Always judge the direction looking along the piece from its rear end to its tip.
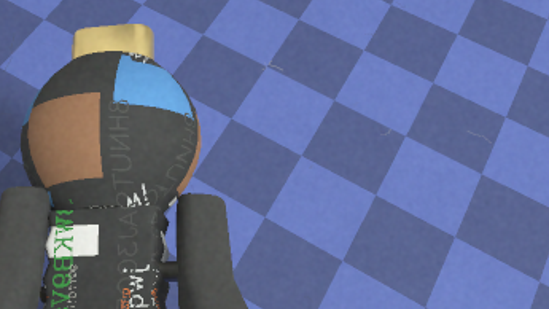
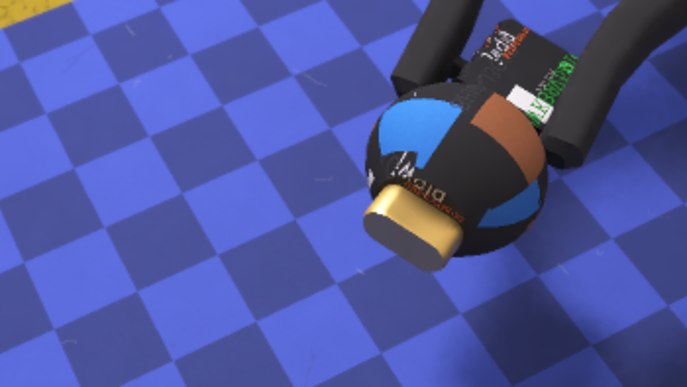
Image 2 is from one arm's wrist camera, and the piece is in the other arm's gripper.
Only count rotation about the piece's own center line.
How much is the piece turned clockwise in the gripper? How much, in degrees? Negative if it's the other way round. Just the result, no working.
-14.3
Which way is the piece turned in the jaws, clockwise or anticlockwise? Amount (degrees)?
14.3 degrees anticlockwise
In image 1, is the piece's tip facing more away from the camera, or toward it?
away
